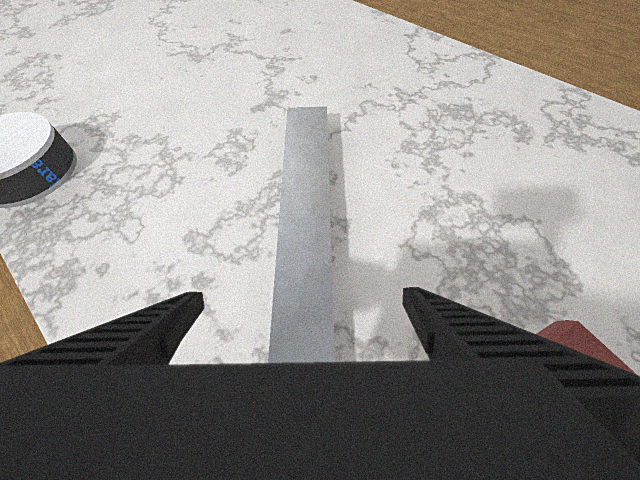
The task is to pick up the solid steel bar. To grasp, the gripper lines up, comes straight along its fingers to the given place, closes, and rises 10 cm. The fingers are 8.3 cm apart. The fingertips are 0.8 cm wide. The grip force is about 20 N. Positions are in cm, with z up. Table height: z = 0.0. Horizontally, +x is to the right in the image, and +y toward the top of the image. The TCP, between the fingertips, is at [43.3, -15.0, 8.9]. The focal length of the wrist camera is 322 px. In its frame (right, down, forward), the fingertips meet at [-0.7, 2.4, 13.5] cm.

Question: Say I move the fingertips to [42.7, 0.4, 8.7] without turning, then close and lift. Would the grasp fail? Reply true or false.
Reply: true
